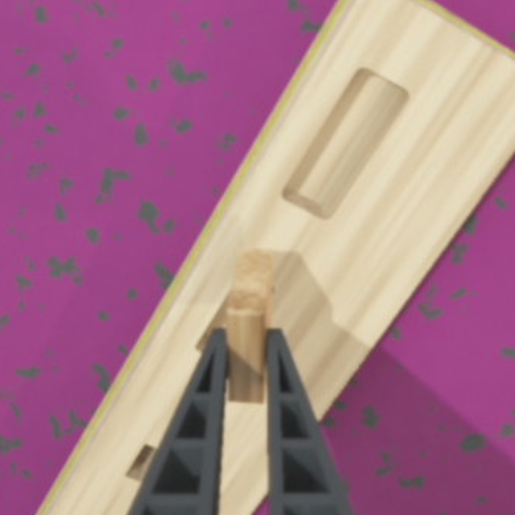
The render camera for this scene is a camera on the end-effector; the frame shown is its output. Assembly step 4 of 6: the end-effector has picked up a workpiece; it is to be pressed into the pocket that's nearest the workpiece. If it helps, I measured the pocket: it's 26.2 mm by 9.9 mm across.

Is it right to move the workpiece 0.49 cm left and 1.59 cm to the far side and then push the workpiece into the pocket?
Not yet. Swing the workpiece's back end 4.3 degrees right and 3.9 degrees to the near side, pivoting on its leading end. Turn it 28.6 degrees clockwise, as seen from its back end. Then make that move, and guide it straight in.
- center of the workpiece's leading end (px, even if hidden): [255, 291]
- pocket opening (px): [234, 319]
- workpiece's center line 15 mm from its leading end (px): [249, 332]
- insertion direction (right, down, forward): [-0.02, -0.40, 0.92]
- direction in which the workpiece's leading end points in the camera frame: [0.06, -0.46, 0.89]
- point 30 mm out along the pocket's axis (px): [229, 395]
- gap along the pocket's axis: 1.27 cm
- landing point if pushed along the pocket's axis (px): [256, 264]
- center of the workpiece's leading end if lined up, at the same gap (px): [232, 348]
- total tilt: 5.8 degrees
